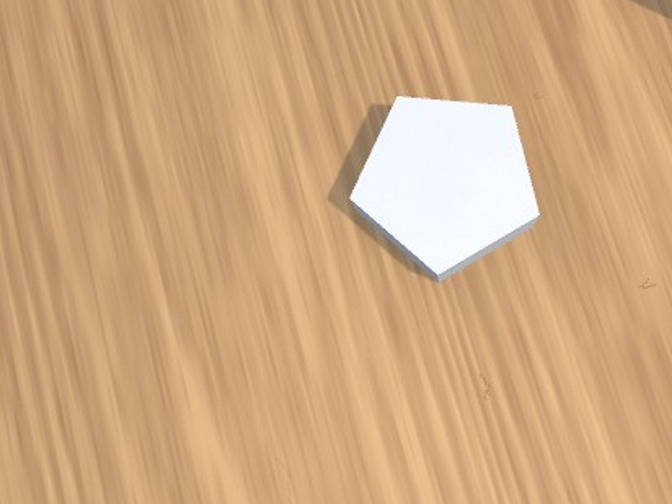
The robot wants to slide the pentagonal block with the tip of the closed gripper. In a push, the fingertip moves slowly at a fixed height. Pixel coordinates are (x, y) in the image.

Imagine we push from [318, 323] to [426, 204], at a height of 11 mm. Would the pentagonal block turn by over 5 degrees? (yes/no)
no
